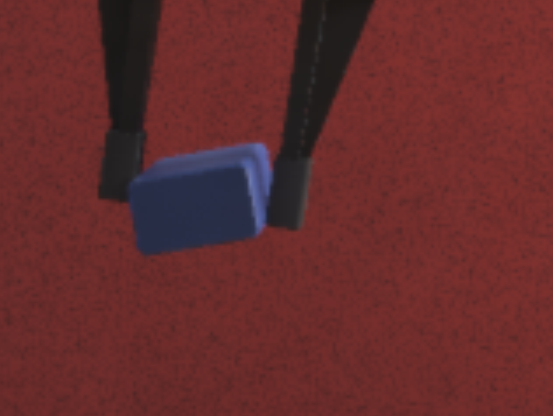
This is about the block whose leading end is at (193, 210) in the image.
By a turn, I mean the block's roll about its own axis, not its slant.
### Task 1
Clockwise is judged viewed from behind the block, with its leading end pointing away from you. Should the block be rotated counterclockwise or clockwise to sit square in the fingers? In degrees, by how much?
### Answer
Counterclockwise, 19 deg

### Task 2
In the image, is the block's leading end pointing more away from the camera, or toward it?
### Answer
Toward
